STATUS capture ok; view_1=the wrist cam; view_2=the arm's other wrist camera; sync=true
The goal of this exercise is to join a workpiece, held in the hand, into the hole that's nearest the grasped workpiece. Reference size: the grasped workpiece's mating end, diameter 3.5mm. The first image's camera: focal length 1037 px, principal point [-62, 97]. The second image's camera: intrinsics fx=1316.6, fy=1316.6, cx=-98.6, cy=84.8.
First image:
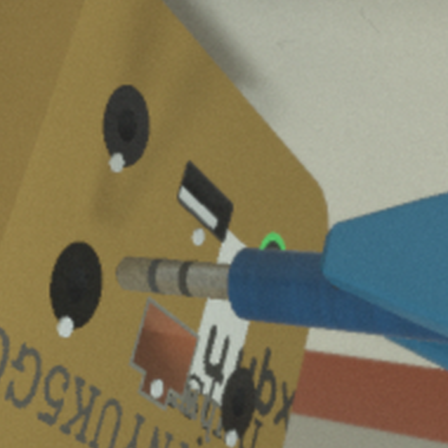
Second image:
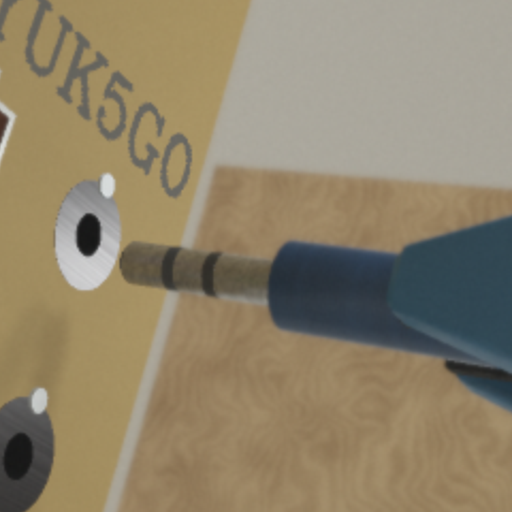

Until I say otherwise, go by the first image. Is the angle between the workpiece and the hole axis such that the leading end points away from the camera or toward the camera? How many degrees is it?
2° away
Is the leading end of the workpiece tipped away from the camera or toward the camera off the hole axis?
Away
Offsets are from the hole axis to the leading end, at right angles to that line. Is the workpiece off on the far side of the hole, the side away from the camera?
Yes
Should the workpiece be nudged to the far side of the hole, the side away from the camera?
No
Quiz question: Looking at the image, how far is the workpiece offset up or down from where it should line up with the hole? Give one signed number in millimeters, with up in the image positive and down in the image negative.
+2 mm
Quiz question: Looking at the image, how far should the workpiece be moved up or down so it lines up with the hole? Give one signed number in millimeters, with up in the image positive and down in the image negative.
-2 mm
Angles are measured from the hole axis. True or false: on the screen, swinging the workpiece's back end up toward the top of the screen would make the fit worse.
True
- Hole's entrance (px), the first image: [76, 285]
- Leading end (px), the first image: [122, 272]
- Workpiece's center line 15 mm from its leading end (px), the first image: [255, 284]
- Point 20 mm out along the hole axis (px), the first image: [251, 311]
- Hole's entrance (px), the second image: [88, 234]
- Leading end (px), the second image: [127, 261]
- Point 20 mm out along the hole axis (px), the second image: [309, 254]
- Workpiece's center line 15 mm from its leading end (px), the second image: [301, 287]
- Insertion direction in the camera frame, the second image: [-0.72, 0.01, 0.70]
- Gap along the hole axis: 5 mm
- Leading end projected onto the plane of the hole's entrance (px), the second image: [78, 256]
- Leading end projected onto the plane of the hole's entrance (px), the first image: [84, 267]
